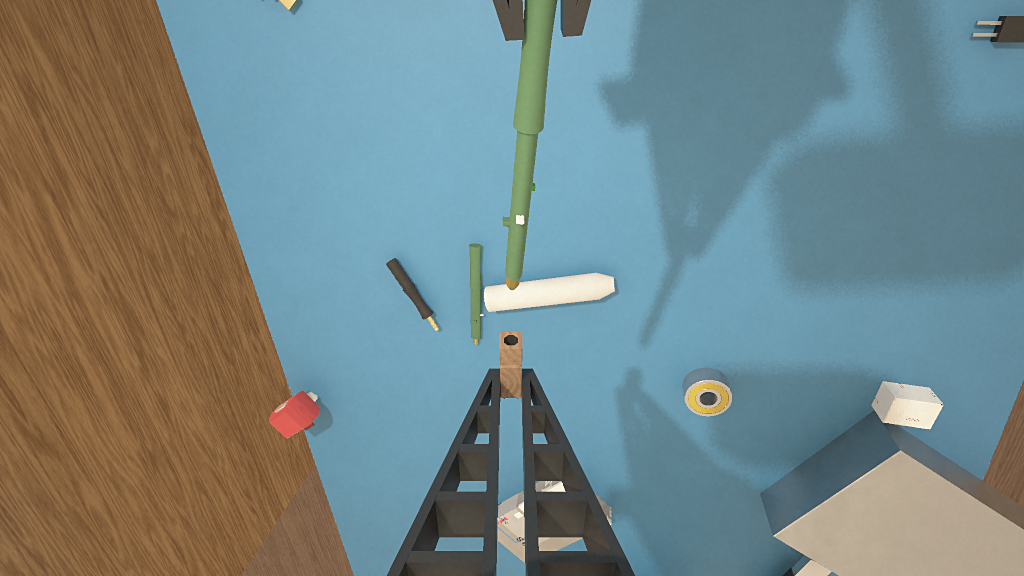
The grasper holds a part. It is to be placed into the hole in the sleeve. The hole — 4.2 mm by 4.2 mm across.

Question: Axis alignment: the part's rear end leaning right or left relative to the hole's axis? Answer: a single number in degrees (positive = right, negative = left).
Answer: 4
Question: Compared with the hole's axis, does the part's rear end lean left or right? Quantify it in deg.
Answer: 4° right
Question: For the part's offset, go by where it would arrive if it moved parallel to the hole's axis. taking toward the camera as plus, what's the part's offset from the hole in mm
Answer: -2.2 mm
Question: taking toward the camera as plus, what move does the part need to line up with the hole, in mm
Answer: +2.2 mm
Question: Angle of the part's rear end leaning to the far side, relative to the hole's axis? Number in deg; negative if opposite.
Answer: -1
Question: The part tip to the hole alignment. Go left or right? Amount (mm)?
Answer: 0.3 mm left
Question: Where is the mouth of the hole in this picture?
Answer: (510, 340)
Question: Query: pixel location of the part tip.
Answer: (511, 288)
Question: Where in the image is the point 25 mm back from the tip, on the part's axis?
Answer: (519, 210)
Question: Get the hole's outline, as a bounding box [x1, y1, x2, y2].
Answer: [503, 335, 518, 345]
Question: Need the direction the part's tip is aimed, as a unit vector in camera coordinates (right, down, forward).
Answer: [-0.07, 0.75, 0.65]
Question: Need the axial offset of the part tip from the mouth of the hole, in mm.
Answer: 18.1
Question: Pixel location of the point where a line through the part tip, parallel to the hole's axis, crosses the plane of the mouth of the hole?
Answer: (511, 334)
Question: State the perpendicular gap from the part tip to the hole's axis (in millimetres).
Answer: 2.2
